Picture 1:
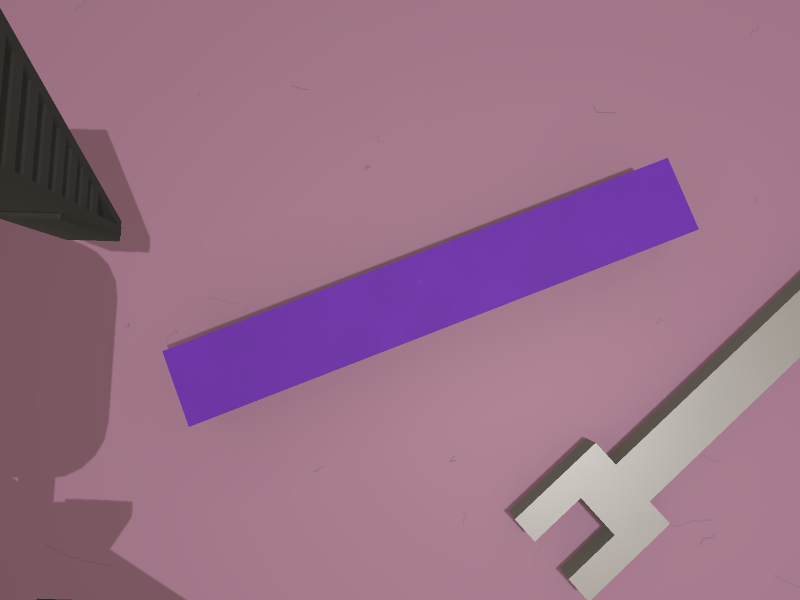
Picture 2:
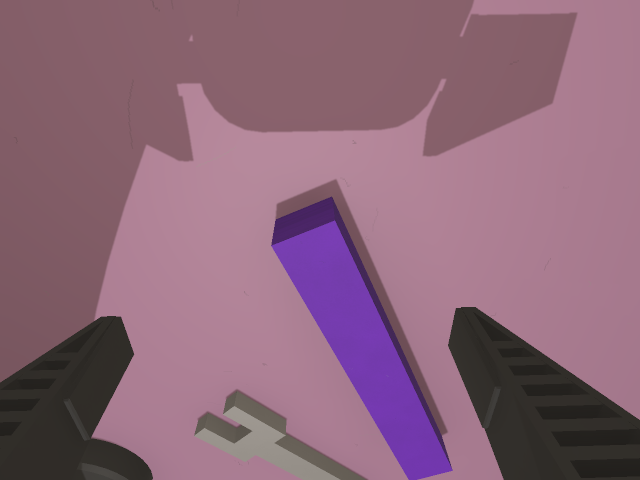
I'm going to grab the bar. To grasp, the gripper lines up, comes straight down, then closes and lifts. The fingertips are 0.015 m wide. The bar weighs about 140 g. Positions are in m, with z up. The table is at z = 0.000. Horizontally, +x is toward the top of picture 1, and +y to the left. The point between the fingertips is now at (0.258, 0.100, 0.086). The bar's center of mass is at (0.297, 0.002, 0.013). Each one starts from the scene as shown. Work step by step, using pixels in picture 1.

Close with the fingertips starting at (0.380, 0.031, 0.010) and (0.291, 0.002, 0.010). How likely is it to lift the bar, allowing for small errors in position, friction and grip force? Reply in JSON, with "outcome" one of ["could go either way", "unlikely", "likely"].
Open fingertips: (361, 95) and (431, 309)
Their height above the table: 0.010 m
Way in: a finger hits the bar at (415, 314).
Answer: {"outcome": "unlikely"}

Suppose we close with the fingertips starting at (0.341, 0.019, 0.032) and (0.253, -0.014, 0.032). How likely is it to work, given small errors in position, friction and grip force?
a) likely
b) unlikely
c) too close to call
Open fingertips: (389, 171) and (479, 410)
Their height above the table: 0.032 m
Way in: clear.
Between the pads: nothing. They close 0.007 m short of it.
Answer: b

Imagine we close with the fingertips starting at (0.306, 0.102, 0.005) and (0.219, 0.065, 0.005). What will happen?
Open fingertips: (191, 274) and (275, 486)
Their height above the table: 0.005 m
Way in: clear.
The fingers overlap it by 0.021 m from their tips.
Width at the pads: 0.029 m
Once gripped, the pads press on it head-on.
Weight: about 140 g
Center of mass: (431, 292), 0.089 m horizontally from the middle of where it's gripped
The pads can hold that.
Answer: It's held firmly, and lifts cleanly.

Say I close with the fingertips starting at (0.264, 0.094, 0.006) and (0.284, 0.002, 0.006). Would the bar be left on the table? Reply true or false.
Open fingertips: (205, 374) and (430, 326)
Their height above the table: 0.006 m
Way in: a finger hits the bar at (183, 358).
Answer: true

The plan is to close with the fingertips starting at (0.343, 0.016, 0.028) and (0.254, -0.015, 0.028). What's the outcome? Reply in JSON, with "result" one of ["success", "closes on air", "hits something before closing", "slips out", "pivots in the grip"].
Open fingertips: (395, 169) and (479, 405)
Their height above the table: 0.028 m
Way in: clear.
Between the pads: nothing. They close 0.003 m short of it.
Answer: {"result": "closes on air"}
